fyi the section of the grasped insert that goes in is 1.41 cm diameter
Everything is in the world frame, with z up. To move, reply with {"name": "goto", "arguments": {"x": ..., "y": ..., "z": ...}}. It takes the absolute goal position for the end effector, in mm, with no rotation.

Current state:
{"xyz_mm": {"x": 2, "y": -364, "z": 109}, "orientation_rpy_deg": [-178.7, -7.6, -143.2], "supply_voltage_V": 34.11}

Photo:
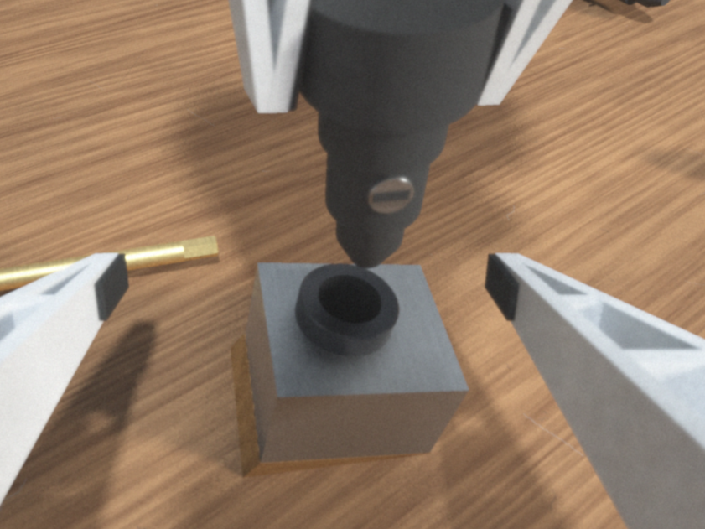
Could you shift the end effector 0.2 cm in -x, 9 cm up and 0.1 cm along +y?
{"name": "goto", "arguments": {"x": 0, "y": -363, "z": 199}}
